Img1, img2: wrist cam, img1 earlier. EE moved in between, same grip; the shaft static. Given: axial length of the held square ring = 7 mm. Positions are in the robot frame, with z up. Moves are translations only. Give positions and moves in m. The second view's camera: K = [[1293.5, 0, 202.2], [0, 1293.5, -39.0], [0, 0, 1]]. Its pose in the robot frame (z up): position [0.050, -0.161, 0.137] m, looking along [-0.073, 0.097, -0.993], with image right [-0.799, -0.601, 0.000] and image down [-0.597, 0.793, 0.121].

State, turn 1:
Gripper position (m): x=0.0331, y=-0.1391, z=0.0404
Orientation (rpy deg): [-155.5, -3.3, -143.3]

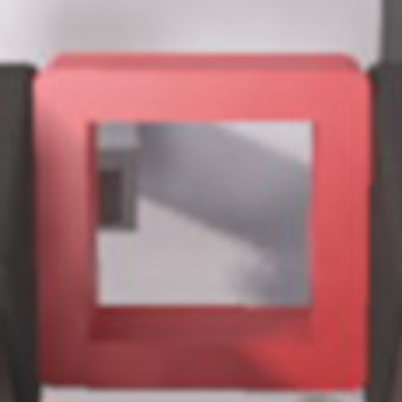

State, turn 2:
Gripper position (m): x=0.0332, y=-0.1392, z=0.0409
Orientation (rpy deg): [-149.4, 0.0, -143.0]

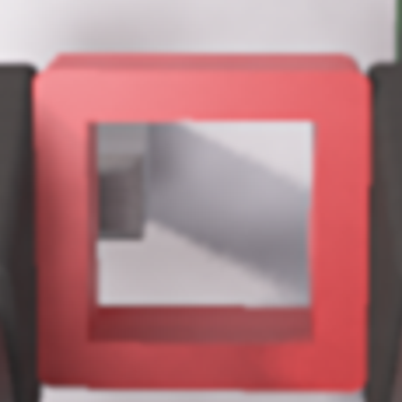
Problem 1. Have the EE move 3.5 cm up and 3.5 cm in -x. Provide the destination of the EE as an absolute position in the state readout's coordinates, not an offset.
x=-0.0018, y=-0.1392, z=0.0759

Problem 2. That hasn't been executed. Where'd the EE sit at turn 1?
x=0.0331, y=-0.1391, z=0.0404

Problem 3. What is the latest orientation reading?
[-149.4, 0.0, -143.0]
